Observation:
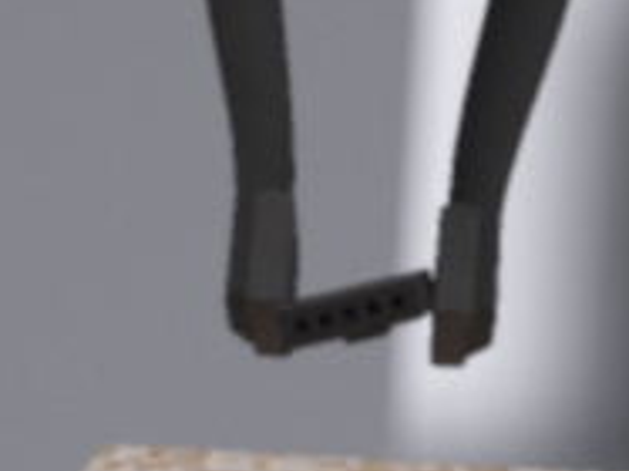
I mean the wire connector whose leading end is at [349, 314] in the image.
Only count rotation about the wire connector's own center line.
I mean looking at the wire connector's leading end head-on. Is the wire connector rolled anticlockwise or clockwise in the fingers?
Anticlockwise
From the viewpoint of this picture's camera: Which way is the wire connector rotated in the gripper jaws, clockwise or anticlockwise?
Anticlockwise
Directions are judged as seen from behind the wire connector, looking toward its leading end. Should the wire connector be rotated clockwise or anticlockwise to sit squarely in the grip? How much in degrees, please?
Anticlockwise, 17°
